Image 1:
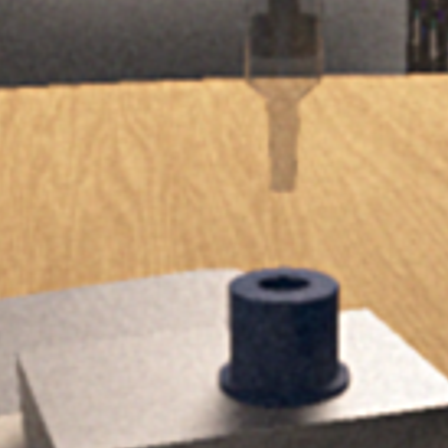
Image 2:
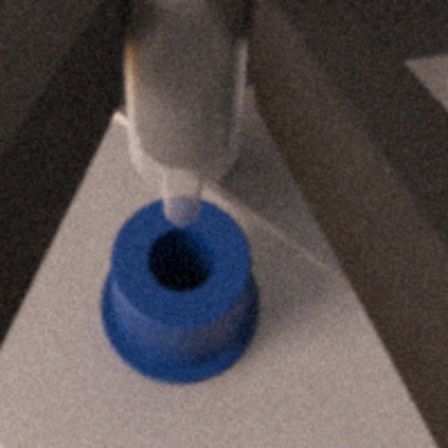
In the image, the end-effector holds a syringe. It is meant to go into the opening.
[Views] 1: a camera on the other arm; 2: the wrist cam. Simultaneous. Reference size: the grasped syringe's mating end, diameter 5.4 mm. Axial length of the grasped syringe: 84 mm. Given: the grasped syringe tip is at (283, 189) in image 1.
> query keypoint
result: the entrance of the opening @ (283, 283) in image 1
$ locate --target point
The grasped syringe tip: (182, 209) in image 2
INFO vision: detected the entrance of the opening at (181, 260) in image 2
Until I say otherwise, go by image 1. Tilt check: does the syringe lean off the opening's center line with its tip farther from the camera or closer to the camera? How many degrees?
0 degrees
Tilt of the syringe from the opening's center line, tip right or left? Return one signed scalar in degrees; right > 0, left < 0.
0
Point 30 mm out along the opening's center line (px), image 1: (283, 110)
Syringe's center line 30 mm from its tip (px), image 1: (284, 10)
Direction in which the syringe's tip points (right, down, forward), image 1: [-0.04, 0.92, 0.39]
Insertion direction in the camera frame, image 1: [-0.04, 0.92, 0.39]
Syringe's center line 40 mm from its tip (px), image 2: (185, 45)
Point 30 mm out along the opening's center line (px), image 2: (183, 162)
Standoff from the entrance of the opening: 16 mm
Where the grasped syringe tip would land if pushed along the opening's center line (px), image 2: (181, 260)
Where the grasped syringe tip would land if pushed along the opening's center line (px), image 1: (283, 283)
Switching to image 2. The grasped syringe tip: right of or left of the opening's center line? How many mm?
0 mm
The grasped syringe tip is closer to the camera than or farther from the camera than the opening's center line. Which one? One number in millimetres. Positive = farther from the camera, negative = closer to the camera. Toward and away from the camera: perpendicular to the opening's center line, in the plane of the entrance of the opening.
0
